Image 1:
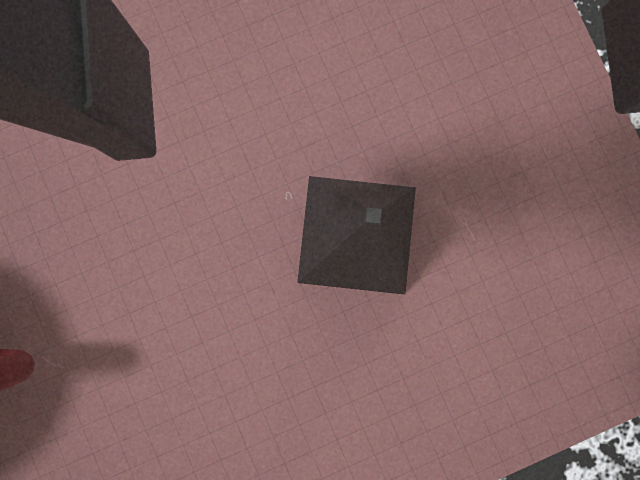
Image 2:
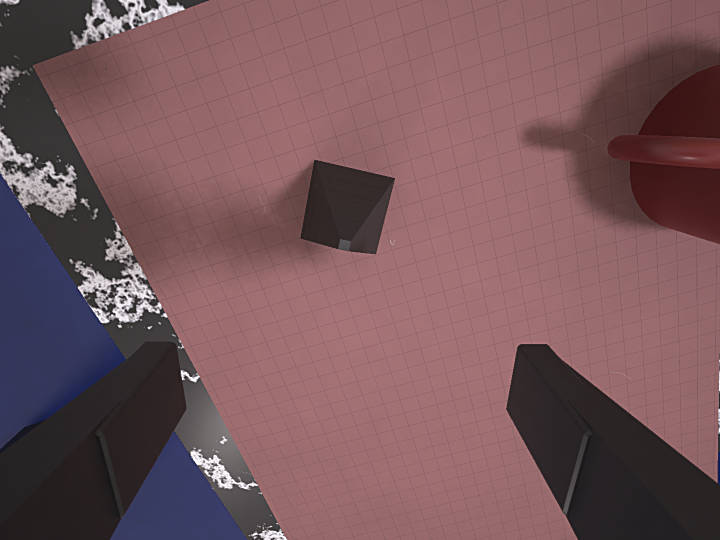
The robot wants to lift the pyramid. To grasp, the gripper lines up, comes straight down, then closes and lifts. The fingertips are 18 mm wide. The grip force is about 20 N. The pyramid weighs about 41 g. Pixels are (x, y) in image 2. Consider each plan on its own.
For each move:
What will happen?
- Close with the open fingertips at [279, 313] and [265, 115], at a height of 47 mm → The fingers miss it, and close on air.
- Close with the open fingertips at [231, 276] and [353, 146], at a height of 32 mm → A finger catches its edge, and pushes it aside.
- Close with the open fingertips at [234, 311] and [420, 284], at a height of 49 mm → The fingers miss it, and close on air.
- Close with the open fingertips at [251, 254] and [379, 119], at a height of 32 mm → It slips out as the fingers close.
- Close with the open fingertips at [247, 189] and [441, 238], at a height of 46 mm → It's held firmly, and lifts cleanly.
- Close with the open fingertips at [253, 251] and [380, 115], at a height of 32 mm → It slips out as the fingers close.
